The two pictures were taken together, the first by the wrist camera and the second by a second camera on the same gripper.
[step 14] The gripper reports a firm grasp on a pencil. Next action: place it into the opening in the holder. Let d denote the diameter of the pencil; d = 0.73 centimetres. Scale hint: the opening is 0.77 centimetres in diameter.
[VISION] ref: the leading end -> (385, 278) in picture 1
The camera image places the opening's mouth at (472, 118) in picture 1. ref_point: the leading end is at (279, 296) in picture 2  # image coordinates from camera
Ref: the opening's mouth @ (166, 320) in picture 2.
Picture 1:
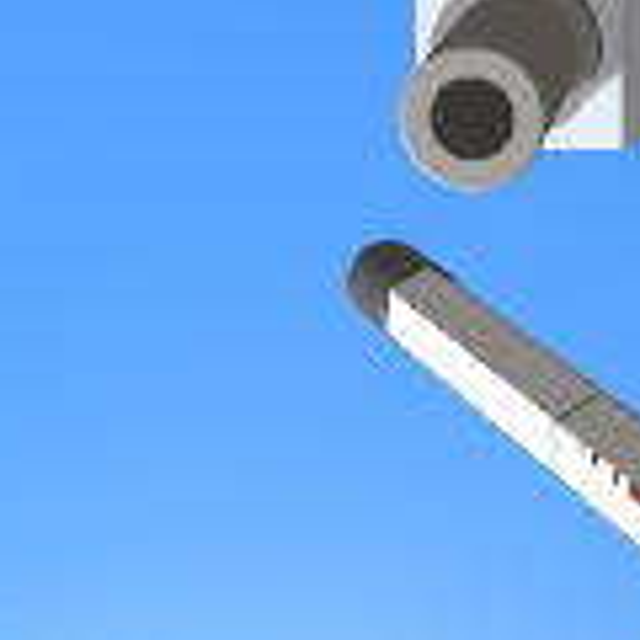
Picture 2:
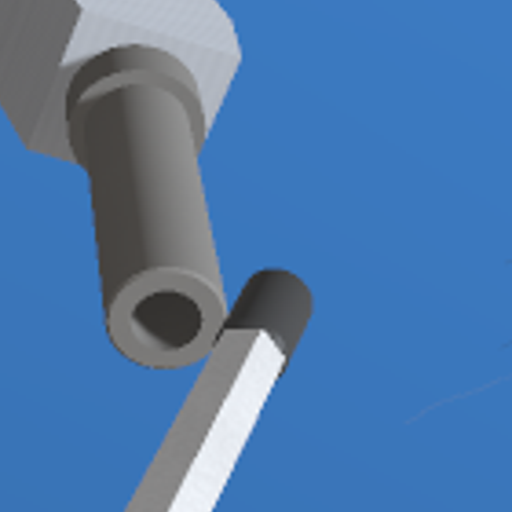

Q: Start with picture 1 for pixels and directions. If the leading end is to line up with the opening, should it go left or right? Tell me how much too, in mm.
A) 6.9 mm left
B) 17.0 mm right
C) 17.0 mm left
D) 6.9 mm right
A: D

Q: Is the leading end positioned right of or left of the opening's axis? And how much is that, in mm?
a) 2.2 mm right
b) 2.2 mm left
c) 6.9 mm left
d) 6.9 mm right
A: c

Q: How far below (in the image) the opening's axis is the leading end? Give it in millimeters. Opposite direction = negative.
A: 12.4

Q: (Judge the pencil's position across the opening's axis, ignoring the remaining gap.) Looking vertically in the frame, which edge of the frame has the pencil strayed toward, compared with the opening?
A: The bottom edge

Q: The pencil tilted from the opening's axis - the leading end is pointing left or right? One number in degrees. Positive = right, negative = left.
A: -20.8
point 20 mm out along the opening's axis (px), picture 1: (448, 154)
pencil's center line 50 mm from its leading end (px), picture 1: (550, 406)
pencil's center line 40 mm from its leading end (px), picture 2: (181, 487)
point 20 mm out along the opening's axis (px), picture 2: (183, 430)
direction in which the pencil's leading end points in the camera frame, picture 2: [0.42, -0.31, 0.85]
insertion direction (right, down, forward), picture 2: [0.09, -0.44, 0.89]
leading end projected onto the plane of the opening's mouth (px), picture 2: (266, 243)
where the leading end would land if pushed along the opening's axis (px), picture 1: (400, 255)

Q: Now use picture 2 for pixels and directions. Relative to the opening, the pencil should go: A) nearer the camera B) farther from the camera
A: B

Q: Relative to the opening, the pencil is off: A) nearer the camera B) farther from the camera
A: A
